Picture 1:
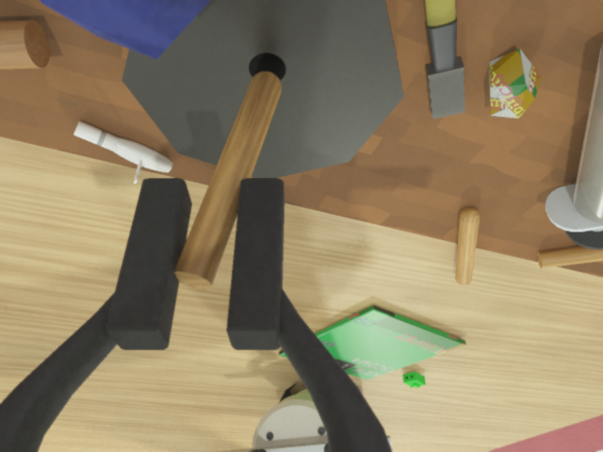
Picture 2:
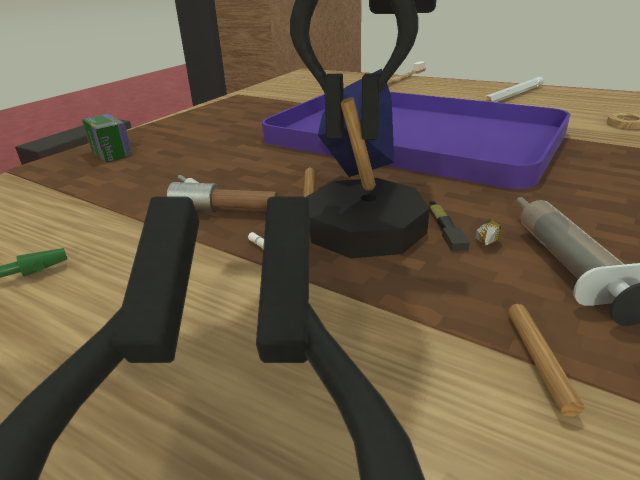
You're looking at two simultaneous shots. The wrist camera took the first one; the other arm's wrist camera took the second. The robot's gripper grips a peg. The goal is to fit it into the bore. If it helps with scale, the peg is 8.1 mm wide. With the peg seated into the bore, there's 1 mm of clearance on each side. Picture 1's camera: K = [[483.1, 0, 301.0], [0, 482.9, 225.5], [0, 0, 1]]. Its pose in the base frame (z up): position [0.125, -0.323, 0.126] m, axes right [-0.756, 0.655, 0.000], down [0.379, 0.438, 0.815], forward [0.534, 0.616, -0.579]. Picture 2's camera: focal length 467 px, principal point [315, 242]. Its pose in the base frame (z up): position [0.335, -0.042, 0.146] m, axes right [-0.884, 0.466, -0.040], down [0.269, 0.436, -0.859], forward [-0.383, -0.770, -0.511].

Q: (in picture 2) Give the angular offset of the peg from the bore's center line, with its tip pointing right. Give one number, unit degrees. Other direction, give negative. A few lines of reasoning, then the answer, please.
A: Tip at [370, 189]
50 mm back along its center line: [350, 114]
If it were straight, that would be at [371, 110]
The difference has a component of 21.0 px left
At about 1.75 px/mm, that's 21.0 / 1.75 = 12.0 mm
Its rear end leans asin(12.0 / 50) = 14° that way, so its tip points right
=> 14
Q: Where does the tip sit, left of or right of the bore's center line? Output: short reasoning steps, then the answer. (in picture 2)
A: Tip at [370, 189], bore at [368, 197]
Gap along the axis ≈ 5.0 mm
Pushed straight in, it lands at [370, 197]
Its miss has a component of 1.6 px right
Scale that way ≈ 1.58 px/mm
Offset = 1.6 / 1.58 = 1.0 mm
=> right
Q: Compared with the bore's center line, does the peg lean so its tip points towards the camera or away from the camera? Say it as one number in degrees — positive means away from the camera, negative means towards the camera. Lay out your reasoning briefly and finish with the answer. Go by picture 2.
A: If it were straight, the peg would be seen about 66° from end-on
It's seen about 63° from end-on
Its rear end leans 66 - 63 = 3° towards the camera, so its tip points away from the camera
=> 3
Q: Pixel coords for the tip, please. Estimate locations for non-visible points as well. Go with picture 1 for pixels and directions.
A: [269, 77]
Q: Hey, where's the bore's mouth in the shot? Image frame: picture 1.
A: [267, 69]
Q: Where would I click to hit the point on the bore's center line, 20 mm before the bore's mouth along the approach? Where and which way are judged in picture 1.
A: [264, 120]
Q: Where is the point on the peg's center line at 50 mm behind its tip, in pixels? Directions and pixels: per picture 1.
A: [206, 243]
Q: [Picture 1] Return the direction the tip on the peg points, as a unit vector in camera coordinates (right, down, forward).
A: [0.23, -0.84, 0.48]
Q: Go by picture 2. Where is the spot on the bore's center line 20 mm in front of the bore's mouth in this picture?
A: [369, 168]
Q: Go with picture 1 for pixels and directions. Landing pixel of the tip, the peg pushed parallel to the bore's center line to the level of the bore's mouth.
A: [270, 65]
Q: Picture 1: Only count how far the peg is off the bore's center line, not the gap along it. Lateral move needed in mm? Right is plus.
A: -0.7 mm
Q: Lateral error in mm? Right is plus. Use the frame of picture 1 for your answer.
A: 0.7 mm
